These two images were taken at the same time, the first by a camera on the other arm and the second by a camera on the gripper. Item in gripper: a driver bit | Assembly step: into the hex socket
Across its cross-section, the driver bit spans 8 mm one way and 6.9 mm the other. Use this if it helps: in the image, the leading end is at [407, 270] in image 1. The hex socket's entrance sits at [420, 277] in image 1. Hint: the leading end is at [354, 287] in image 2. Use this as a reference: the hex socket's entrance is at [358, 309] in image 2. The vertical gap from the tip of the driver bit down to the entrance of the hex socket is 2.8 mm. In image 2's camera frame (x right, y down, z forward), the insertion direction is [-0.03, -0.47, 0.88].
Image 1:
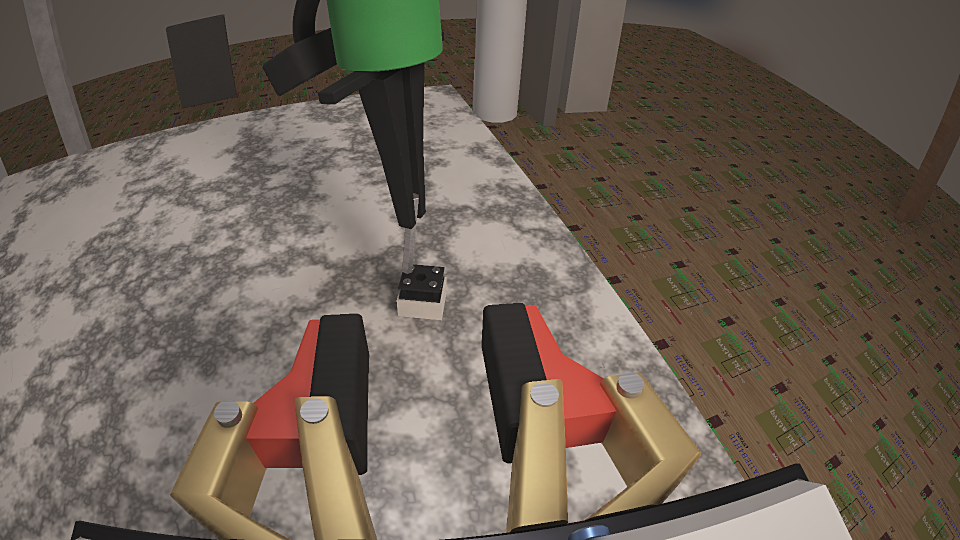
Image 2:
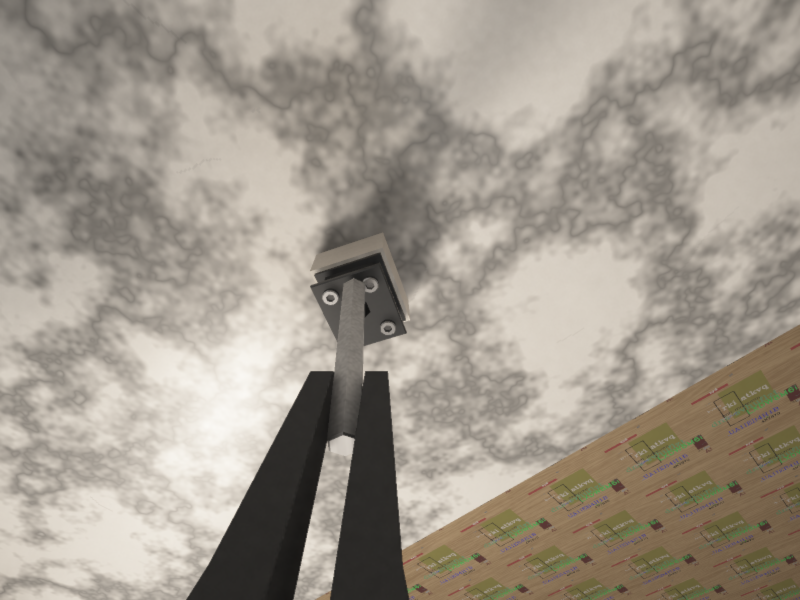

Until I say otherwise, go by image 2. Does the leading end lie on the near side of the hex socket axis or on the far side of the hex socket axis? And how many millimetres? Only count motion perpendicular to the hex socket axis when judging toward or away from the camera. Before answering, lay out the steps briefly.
Image 2: leading end at [354, 287], hex socket at [358, 309]
Image 1: leading end at [407, 270], hex socket at [420, 277]
Let g be the gap along the axis, d the offset away from image 2's camera, and s the offset to the right in image 2
s ≈ -2.4 mm
In image 2 it looks -7.3 mm out along the axis: 0.49 g + 0.87 d + 0.01 s = -7.3
In image 1 it looks 4.9 mm out along the axis: 0.73 g - 0.42 d + 0.53 s = 4.9
Solving: g = 2.8 mm, d = -9.9 mm
Final answer: Near side, 9.9 mm

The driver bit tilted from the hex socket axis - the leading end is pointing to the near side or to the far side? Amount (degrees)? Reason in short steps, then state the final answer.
Leading end at [354, 287]
50 mm back along its center line: [347, 398]
If it were straight, that would be at [340, 383]
The difference has a component of 14.7 px to the far side
At about 3.31 px/mm, that's 14.7 / 3.31 = 4.4 mm
Its tail end leans asin(4.4 / 50) = 5° that way, so its leading end points to the near side
Final answer: Near side, 5°

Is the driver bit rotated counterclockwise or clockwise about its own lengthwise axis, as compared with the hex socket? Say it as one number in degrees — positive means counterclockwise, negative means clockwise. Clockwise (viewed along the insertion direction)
-19
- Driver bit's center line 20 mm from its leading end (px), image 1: [408, 249]
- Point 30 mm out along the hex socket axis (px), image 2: [352, 360]
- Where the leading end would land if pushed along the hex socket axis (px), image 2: [354, 284]
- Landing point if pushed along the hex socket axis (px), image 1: [407, 273]

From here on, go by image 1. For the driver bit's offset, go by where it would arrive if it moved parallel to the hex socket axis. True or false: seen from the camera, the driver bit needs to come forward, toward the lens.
True

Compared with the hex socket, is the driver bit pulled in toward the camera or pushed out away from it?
Pushed out

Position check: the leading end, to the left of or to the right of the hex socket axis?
Left

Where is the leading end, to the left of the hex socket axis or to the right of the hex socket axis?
Left
